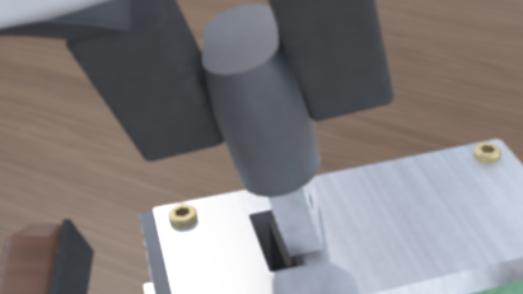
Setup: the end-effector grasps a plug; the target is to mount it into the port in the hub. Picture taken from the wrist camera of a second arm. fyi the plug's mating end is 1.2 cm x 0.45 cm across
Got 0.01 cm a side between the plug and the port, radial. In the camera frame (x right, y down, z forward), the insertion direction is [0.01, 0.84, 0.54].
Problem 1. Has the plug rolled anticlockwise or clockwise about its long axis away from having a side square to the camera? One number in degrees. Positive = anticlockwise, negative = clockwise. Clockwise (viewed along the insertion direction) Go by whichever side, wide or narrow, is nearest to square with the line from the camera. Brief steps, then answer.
Across its tip, its midline runs from x=286, y=225 to x=319, y=217
Square to the camera, that would run from x=286, y=227 to x=318, y=216
So it's rolled about 9° clockwise
Final answer: -9
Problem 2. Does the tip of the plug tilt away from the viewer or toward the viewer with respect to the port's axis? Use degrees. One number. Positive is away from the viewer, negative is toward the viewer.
+4
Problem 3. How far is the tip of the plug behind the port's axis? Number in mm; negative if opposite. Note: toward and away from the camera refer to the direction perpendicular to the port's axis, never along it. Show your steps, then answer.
Tip at x=302, y=221, port at x=275, y=238
Gap along the axis ≈ 1.0 mm
Pushed straight in, it lands at x=303, y=227
Its miss has a component of 10.0 px away from the viewer
Scale that way ≈ 4.94 px/mm
Offset = 10.0 / 4.94 = 2.0 mm
Final answer: +2.0
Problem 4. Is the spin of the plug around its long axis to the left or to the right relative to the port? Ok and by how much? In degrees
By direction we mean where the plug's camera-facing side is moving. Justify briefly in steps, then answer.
Across its tip, its midline runs from x=286, y=225 to x=319, y=217
Matched to the port, that would run from x=287, y=227 to x=318, y=215
So it's rolled about 12° to the left
Final answer: left, 12°
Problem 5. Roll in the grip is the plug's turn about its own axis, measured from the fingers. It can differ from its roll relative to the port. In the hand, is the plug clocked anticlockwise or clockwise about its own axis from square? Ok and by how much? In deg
0°
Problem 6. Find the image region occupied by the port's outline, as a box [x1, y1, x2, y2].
[247, 207, 305, 273]
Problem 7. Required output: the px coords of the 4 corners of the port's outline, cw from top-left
x=247, y=214, x=281, y=207, x=305, y=265, x=269, y=273
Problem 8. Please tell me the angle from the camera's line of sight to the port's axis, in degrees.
49°
